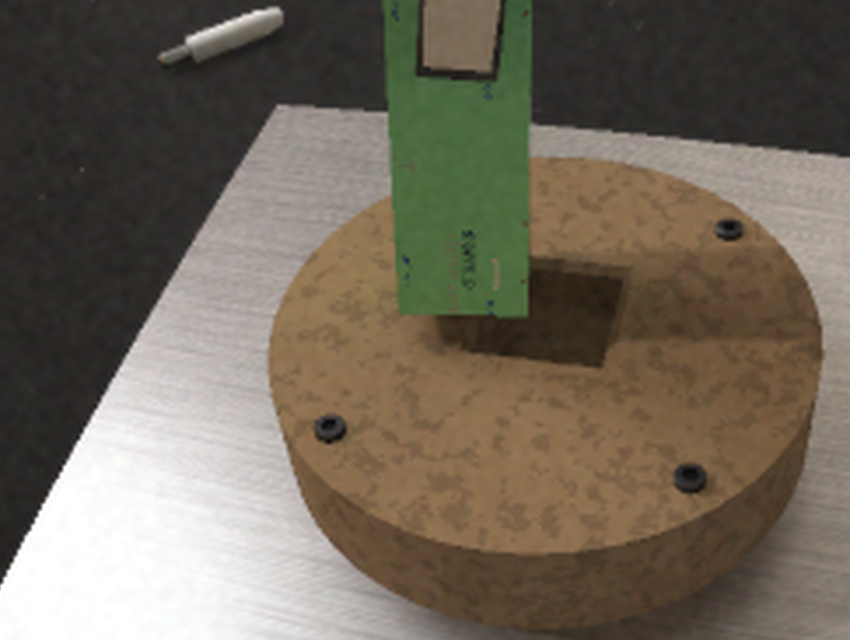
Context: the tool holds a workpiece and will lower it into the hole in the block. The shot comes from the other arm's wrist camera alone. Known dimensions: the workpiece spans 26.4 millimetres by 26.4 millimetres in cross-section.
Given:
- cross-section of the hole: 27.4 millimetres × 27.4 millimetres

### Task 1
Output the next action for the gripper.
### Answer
Swing the workpiece's tail end 4 deg left and 13 deg closer to the camera, pivoting on its tip. Roll it 12 deg clockwise, as seen from its tail end. Shift the workpiece 17.0 mm right and 5.6 mm closer to the camera. Then push it straight in.

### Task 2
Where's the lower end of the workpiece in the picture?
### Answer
(466, 283)

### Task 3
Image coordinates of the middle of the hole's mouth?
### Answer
(549, 307)

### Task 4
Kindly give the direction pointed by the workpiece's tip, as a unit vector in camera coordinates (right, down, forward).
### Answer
[-0.02, 0.84, 0.54]

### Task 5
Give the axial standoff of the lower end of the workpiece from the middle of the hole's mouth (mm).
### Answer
3.7

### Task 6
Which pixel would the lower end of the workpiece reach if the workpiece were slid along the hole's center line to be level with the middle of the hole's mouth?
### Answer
(468, 296)

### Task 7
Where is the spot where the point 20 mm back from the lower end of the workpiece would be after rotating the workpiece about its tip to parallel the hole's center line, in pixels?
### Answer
(458, 210)
